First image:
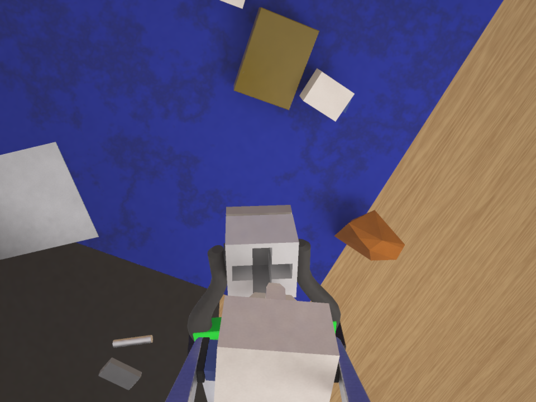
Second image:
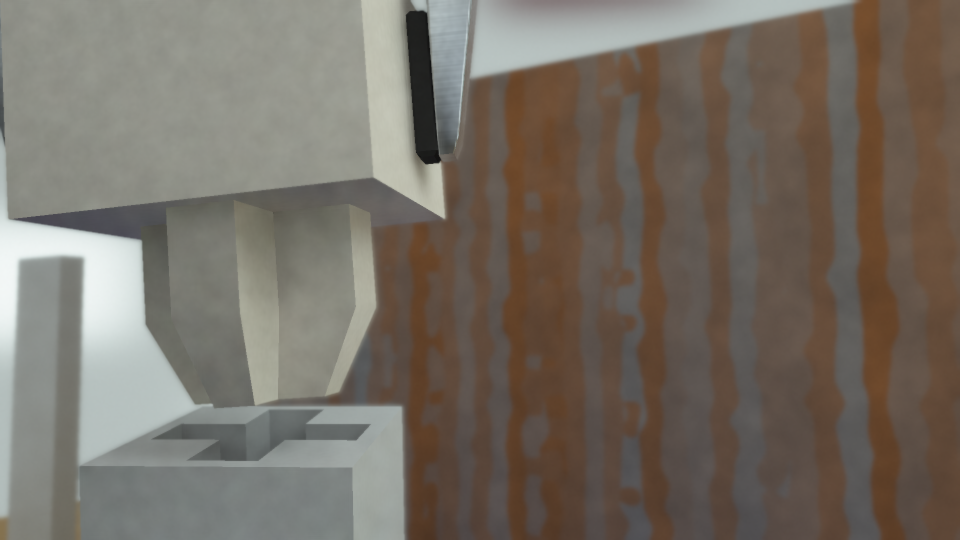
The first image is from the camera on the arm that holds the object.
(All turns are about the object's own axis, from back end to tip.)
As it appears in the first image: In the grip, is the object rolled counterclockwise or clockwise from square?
clockwise
